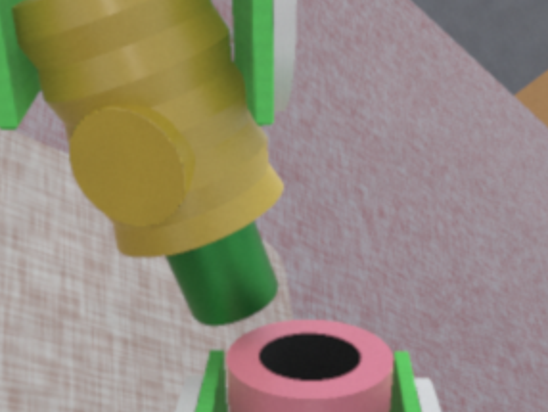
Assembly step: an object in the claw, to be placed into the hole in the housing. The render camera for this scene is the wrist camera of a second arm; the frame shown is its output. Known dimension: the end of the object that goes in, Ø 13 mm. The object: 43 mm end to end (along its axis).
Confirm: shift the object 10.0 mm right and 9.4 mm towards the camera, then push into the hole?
No. Swing the object's rear end 18° right and 3° away from the camera, pivoting on its tip. Then make that move, and push it straight in.
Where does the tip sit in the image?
x=236, y=301
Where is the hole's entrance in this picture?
x=310, y=355
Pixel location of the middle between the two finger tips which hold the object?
x=140, y=107
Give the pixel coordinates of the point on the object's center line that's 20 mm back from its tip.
x=181, y=169
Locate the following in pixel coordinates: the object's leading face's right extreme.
x=277, y=289
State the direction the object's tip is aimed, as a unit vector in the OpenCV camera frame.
[0.29, 0.78, 0.55]
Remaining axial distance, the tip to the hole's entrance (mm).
3.7 mm
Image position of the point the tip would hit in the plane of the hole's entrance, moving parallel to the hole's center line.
x=237, y=325
